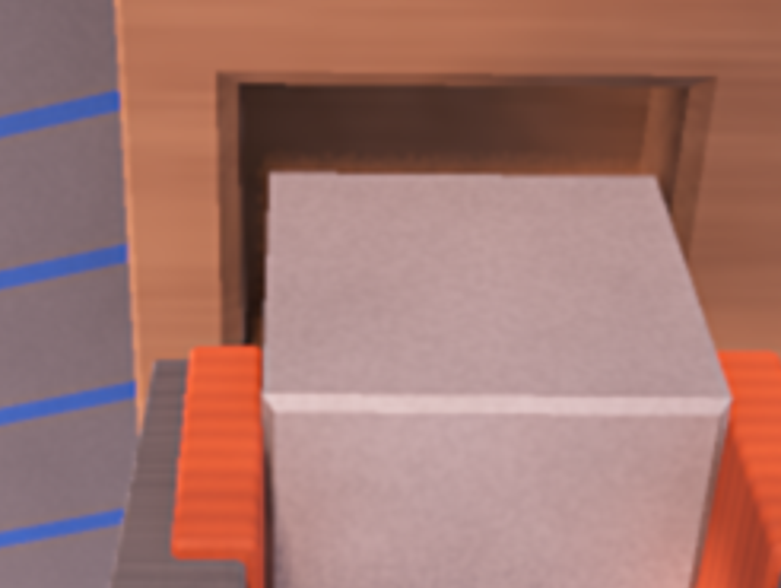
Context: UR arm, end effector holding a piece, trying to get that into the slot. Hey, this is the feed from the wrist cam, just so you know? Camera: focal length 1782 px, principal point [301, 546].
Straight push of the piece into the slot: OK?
Yes. It's lined up and straight, so guide it straight in.
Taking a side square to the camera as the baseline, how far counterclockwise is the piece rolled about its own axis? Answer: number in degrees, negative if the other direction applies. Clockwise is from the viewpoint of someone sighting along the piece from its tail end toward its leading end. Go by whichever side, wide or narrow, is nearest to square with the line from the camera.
-10
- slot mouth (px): [454, 252]
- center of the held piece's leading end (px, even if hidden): [453, 294]
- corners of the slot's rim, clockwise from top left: [236, 91], [693, 95], [647, 396], [240, 393]
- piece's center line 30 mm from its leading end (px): [476, 471]
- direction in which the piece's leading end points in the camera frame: [0.00, -0.61, 0.79]
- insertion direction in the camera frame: [0.00, -0.61, 0.79]
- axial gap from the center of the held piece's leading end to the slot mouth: 7.9 mm
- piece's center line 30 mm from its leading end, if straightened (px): [476, 471]
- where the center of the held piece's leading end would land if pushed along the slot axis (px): [448, 254]
